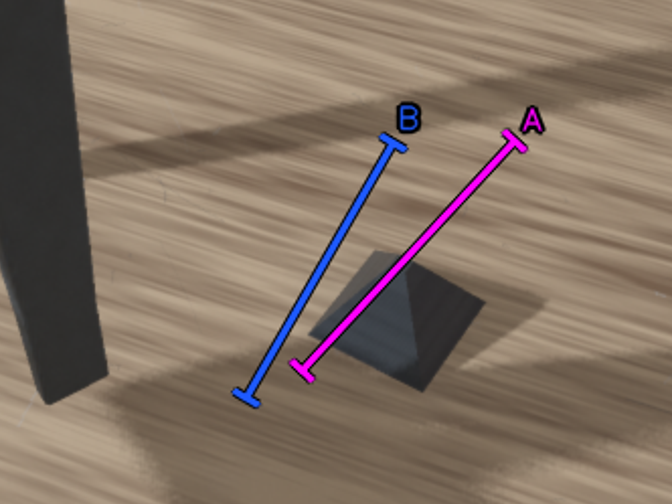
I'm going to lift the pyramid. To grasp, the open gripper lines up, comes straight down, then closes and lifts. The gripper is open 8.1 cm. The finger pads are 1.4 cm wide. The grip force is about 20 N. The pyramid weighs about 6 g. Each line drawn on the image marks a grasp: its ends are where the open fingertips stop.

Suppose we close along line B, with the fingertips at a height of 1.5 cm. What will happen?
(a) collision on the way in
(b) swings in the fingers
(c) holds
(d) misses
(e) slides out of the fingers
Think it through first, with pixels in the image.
Open fingertips: [246, 398] and [393, 142]
Way in: clear.
Between the pads: nothing. They close 0.4 cm to the side of it.
Answer: d
